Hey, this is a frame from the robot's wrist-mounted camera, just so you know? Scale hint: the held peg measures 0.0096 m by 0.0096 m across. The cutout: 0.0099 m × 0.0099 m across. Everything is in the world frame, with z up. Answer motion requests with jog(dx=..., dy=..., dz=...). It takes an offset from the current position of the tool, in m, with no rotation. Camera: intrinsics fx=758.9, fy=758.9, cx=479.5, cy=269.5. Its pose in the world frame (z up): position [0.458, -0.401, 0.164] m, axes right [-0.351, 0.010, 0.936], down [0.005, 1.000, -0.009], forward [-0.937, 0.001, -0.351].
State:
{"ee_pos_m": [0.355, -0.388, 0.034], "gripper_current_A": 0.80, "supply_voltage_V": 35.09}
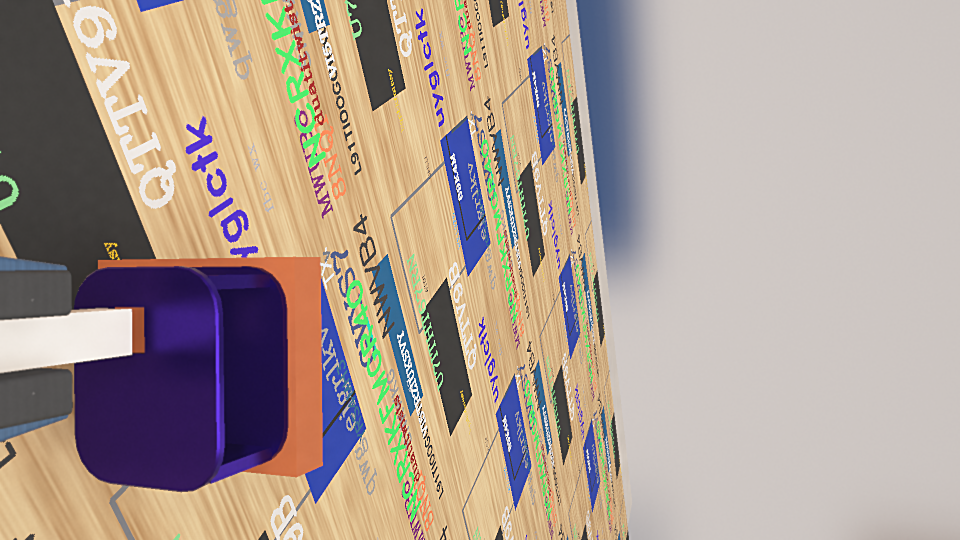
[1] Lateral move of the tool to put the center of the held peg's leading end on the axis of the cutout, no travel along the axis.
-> jog(dx=0.000, dy=0.000, dz=0.000)
